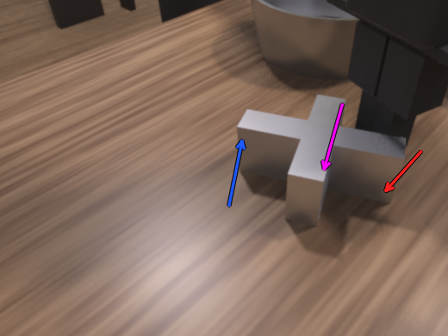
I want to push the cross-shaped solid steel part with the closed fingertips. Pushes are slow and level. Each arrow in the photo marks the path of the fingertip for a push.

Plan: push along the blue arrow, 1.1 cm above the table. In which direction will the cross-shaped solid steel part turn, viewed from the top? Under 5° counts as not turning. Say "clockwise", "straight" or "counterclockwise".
clockwise
